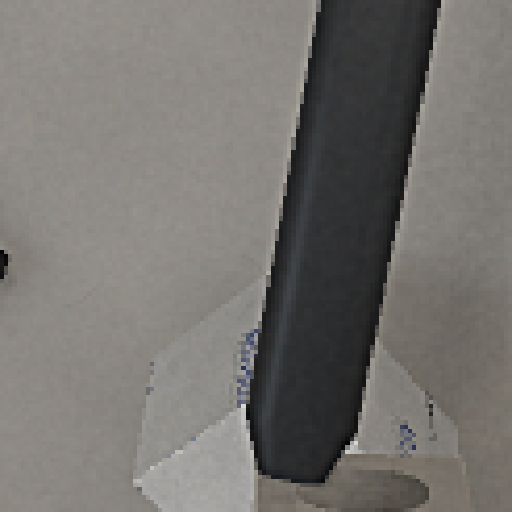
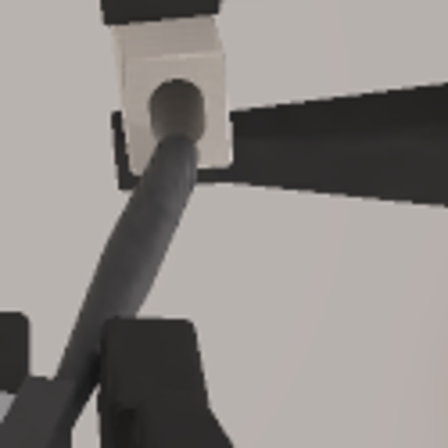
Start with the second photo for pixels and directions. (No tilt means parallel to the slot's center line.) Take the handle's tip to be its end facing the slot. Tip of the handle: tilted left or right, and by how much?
Right by 11°
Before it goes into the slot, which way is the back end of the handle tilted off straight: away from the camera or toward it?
The back end is tilted 10° toward the camera.
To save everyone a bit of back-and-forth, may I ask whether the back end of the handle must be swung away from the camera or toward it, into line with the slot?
Away
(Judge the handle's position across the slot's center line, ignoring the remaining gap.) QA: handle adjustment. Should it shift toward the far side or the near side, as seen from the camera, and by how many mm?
Near side, 5 mm
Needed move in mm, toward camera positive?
5 mm
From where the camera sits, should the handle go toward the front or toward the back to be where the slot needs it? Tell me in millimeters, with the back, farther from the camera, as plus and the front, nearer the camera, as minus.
-5 mm
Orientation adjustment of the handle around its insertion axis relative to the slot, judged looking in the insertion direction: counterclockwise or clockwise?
counterclockwise
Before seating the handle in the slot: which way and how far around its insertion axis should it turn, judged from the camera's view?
counterclockwise 8°
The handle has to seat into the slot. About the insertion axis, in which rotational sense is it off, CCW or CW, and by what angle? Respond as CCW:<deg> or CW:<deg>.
CW:8
